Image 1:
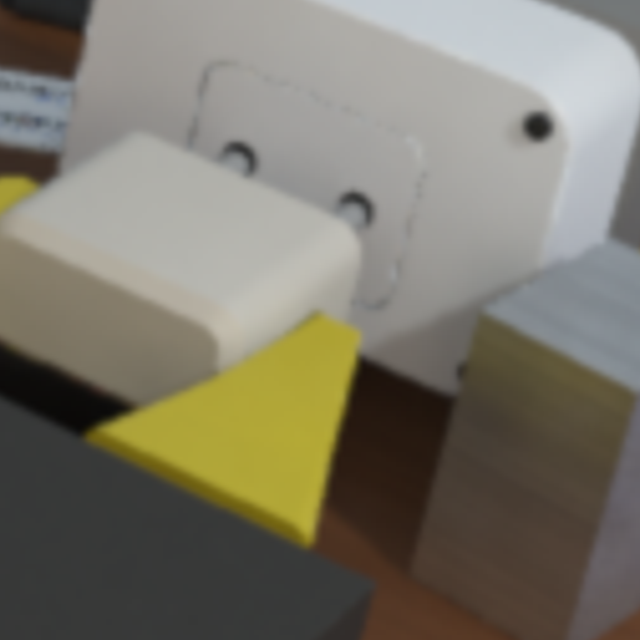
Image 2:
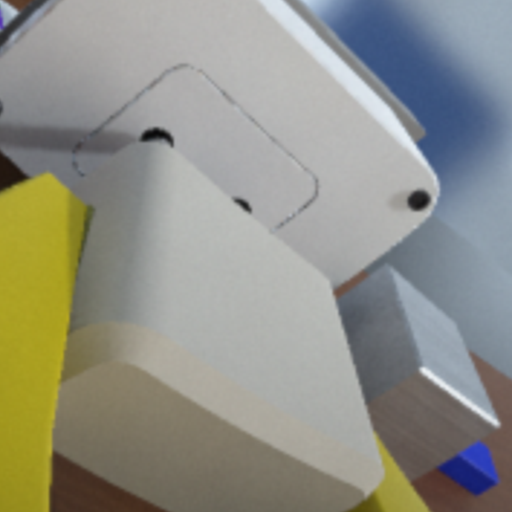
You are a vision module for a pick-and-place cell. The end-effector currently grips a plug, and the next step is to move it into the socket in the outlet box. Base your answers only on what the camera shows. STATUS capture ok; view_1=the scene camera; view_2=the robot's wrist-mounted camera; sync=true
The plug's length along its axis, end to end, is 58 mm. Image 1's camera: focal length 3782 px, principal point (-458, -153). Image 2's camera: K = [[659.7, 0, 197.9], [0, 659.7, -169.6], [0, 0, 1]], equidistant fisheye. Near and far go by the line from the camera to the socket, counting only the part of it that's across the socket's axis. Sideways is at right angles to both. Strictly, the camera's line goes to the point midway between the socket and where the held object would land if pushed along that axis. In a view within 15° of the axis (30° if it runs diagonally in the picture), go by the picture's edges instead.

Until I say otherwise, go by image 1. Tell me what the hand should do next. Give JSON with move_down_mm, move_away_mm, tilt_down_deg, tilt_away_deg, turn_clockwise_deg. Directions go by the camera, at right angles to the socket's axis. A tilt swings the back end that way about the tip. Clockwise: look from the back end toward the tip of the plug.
{"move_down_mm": -0.3, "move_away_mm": 0.4, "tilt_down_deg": 0, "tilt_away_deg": 0, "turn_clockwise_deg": 0}

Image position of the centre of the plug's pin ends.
(295, 188)

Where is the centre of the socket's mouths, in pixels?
(297, 184)

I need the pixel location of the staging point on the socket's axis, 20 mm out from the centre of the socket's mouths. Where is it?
(233, 230)

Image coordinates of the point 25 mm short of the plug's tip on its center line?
(214, 246)

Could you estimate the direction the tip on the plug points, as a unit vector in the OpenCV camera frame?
[0.60, -0.25, 0.76]

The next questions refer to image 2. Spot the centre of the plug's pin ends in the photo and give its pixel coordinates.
(198, 184)

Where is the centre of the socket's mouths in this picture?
(196, 178)

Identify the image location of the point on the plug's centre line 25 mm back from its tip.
(199, 275)

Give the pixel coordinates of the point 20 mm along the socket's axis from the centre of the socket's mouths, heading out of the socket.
(196, 246)

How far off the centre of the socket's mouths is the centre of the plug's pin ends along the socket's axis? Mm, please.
2 mm

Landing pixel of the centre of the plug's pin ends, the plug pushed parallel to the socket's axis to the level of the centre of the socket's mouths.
(198, 179)

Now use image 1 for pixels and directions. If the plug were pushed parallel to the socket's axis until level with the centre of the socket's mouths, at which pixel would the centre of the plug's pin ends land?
(300, 185)
